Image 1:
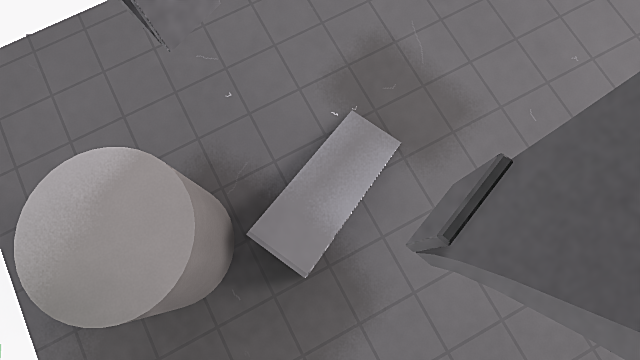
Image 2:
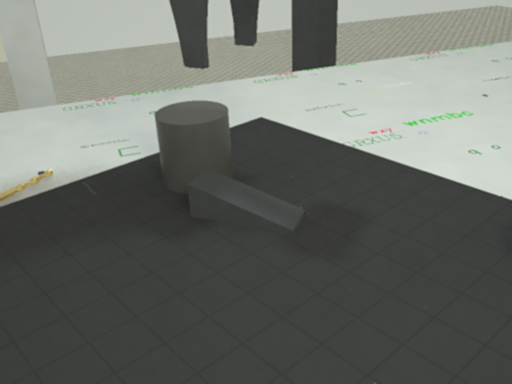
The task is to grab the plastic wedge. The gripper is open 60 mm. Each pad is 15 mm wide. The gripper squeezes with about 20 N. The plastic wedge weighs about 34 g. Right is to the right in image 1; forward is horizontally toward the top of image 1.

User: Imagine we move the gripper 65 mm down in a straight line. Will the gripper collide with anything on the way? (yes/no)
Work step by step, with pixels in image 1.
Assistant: Path of the gripper's tip: (306, 115) to (313, 185)
Height above the table: 120 mm to 56 mm
Nothing is in the way.
Answer: no
